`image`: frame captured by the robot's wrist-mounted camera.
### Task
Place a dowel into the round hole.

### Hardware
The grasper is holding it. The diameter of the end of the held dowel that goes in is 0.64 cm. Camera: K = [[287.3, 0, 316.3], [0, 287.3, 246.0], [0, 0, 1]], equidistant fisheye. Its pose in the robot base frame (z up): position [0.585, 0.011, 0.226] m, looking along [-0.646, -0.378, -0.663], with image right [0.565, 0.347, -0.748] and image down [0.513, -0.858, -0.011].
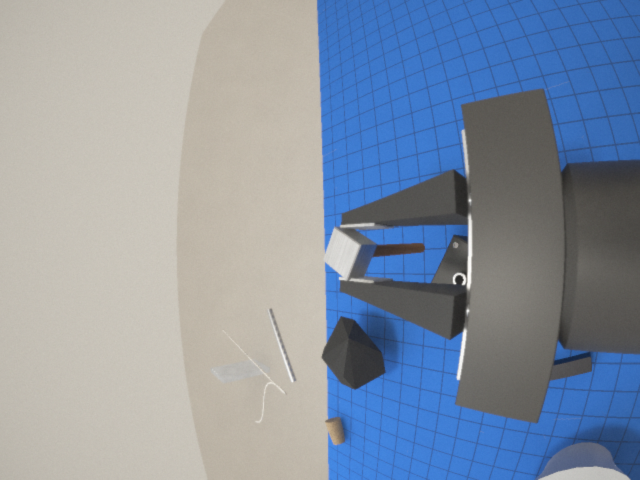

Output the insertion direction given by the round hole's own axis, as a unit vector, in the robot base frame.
[0.00, 0.00, -1.00]

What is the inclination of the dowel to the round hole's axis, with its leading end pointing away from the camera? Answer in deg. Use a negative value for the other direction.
-1

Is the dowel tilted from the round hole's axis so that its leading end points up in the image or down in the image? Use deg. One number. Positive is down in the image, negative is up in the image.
-2

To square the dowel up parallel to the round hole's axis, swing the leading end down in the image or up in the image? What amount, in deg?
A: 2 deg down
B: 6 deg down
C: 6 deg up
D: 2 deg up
A

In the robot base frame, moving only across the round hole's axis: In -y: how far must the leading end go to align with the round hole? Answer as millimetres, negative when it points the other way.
6

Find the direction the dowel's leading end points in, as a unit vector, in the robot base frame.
[-0.01, 0.04, -1.00]

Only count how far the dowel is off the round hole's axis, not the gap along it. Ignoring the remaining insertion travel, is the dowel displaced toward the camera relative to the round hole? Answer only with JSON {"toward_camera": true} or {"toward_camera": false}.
{"toward_camera": false}

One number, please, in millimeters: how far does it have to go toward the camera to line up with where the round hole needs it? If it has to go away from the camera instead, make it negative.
+20 mm

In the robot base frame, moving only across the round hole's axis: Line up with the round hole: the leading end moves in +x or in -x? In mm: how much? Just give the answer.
30 mm +x
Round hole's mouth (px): (459, 280)
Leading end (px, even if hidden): (421, 247)
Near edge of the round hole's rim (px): (463, 279)
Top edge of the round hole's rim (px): (458, 274)
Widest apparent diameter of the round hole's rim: 10 px
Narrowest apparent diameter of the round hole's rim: 9 px
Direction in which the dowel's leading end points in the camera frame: [0.76, -0.03, 0.65]
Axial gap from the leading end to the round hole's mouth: 13 mm
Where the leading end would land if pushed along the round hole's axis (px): (430, 247)
